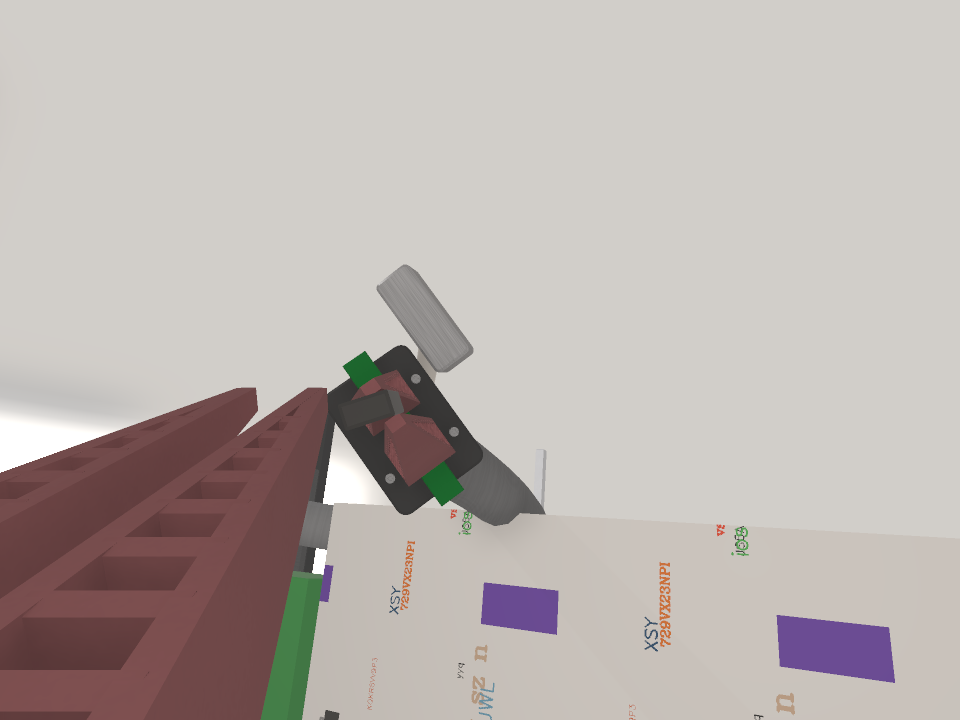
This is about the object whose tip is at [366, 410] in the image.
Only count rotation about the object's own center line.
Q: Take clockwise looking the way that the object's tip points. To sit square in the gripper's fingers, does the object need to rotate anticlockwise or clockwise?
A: Clockwise

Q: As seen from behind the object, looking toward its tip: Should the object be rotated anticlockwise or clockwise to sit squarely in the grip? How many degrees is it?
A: Clockwise, 18°

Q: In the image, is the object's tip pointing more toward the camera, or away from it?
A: Toward

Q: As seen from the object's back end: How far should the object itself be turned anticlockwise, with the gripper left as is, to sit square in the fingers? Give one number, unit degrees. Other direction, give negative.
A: -18

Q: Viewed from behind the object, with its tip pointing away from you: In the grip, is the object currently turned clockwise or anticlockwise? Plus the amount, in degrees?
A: Anticlockwise, 18°
